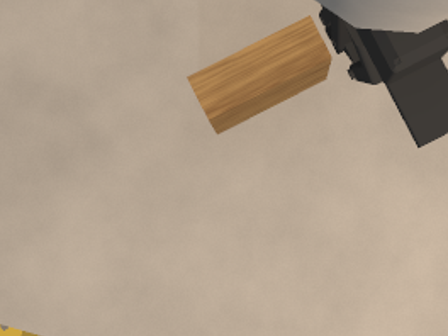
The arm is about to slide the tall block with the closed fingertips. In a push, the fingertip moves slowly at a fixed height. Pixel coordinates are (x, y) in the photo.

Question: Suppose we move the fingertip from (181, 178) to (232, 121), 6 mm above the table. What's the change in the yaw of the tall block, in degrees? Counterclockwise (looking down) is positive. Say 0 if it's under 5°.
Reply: 0
